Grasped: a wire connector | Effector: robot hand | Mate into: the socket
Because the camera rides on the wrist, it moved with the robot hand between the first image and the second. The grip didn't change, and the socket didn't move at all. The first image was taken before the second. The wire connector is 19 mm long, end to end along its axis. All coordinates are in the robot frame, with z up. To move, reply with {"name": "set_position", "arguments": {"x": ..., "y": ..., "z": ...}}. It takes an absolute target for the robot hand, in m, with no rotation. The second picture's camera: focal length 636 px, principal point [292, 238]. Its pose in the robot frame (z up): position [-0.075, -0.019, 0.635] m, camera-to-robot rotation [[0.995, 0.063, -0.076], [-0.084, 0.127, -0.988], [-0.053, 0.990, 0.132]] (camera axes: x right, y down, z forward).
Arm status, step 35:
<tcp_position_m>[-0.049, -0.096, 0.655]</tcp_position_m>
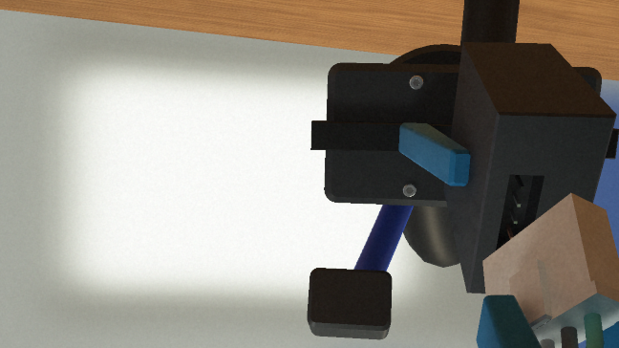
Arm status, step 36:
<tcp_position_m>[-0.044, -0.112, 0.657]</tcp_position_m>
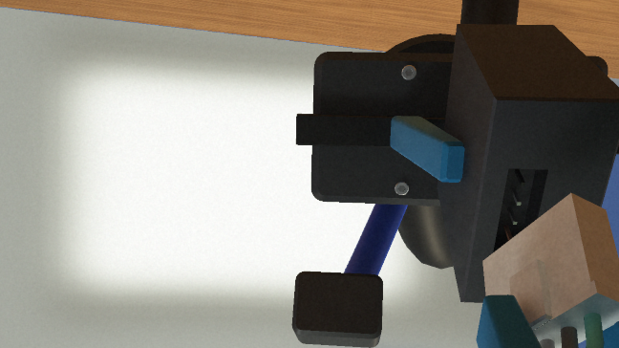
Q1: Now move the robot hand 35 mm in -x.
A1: {"name": "set_position", "arguments": {"x": -0.079, "y": -0.112, "z": 0.657}}
